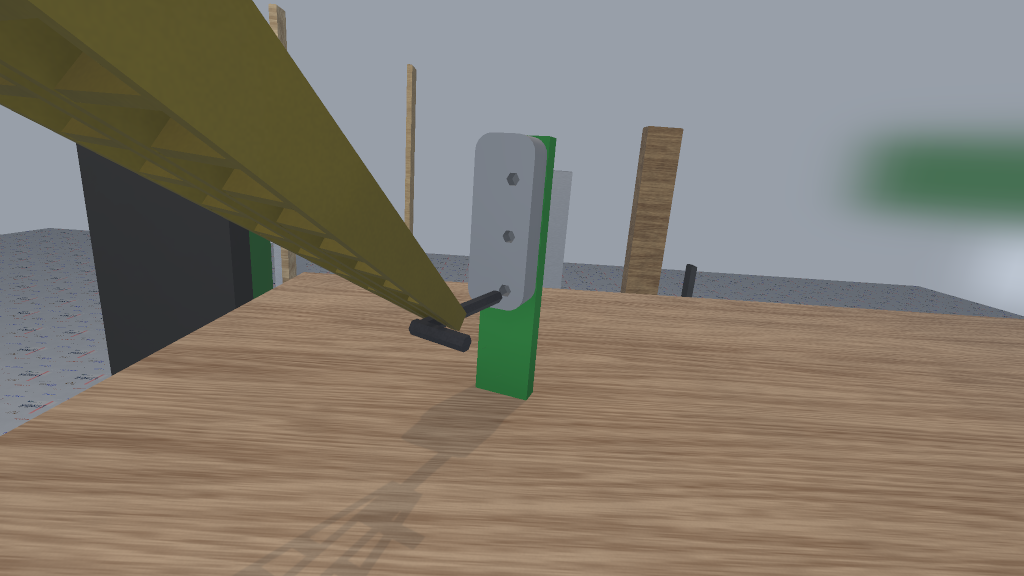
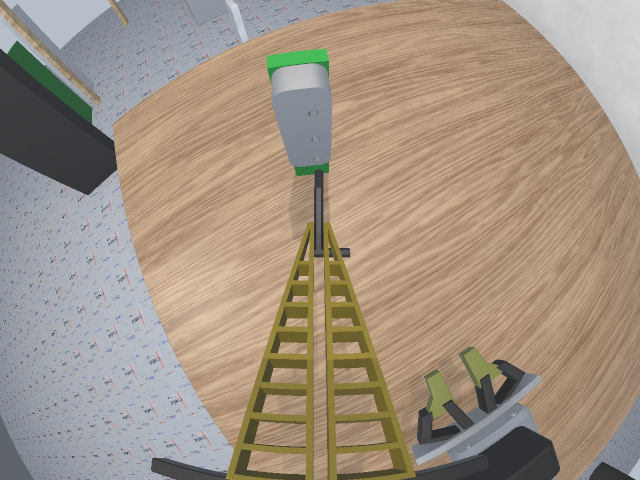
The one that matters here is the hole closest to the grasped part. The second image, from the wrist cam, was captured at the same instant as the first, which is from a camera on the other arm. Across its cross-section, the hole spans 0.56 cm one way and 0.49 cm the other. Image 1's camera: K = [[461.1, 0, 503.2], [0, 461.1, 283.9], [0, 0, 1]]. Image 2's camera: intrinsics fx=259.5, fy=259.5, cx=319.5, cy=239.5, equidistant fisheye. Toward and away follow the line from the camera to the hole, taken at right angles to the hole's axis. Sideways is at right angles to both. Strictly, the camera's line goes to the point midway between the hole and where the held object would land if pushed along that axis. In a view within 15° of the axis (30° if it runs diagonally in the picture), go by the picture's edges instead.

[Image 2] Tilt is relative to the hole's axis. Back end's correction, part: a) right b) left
a

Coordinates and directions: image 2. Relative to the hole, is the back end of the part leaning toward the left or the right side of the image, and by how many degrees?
Toward the left side, 6 degrees

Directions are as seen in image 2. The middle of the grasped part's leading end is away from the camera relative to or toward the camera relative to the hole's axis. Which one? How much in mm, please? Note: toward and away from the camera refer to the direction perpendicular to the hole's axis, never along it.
0.5 mm away
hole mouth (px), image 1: (504, 290)
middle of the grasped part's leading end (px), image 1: (497, 296)
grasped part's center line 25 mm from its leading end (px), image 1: (463, 310)
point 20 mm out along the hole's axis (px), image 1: (485, 302)
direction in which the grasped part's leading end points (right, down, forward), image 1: [0.47, -0.18, 0.86]
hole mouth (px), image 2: (317, 158)
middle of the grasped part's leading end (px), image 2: (318, 170)
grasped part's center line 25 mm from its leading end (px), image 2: (318, 210)
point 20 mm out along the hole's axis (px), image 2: (320, 188)
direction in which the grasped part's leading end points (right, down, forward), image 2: [0.00, -0.98, 0.17]
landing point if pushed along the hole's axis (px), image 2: (317, 159)
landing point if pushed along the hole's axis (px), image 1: (504, 291)
